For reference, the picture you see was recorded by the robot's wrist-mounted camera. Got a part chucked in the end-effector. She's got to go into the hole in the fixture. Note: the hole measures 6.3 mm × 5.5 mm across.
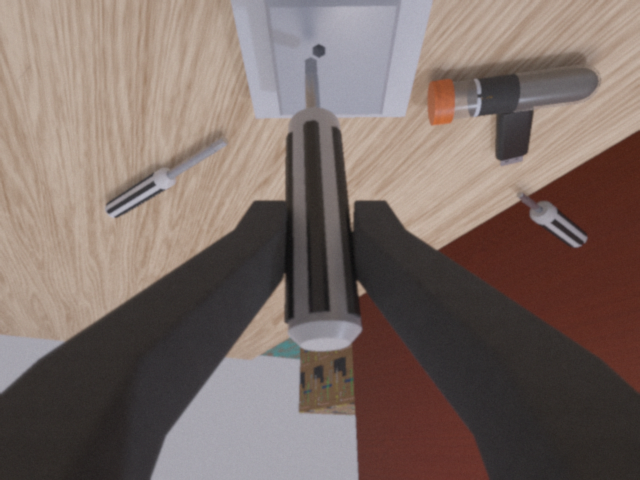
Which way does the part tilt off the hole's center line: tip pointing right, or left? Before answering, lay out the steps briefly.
Tip at (310, 62)
50 mm back along its center line: (315, 157)
If it were straight, that would be at (308, 157)
The difference has a component of 6.8 px right
At about 3.09 px/mm, that's 6.8 / 3.09 = 2.2 mm
Its back end leans asin(2.2 / 50) = 3° that way, so its tip points left
Answer: left
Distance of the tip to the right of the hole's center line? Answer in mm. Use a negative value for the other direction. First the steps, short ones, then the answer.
Tip at (310, 62), hole at (318, 51)
Gap along the axis ≈ 10.9 mm
Pushed straight in, it lands at (311, 46)
Its miss has a component of 7.9 px left
Scale that way ≈ 2.43 px/mm
Offset = 7.9 / 2.43 = 3.3 mm
Answer: -3.3
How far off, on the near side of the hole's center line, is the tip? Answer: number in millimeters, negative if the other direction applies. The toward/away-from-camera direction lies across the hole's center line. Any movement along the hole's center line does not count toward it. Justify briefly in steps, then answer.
Tip at (310, 62), hole at (318, 51)
Gap along the axis ≈ 10.9 mm
Pushed straight in, it lands at (311, 46)
Its miss has a component of 4.3 px to the near side
Scale that way ≈ 2.35 px/mm
Offset = 4.3 / 2.35 = 1.8 mm
Answer: 1.8
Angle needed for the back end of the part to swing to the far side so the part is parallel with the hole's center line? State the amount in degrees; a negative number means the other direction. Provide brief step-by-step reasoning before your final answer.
If it were straight, the part would be seen about 33° from end-on
It's seen about 33° from end-on
Its back end leans 33 - 33 = 0°
Answer: 0
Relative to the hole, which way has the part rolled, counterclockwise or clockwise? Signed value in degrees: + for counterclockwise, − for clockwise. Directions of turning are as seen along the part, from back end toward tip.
-1
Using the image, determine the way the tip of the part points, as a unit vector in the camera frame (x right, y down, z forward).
[-0.04, -0.86, 0.51]
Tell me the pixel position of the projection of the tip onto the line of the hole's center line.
(318, 67)
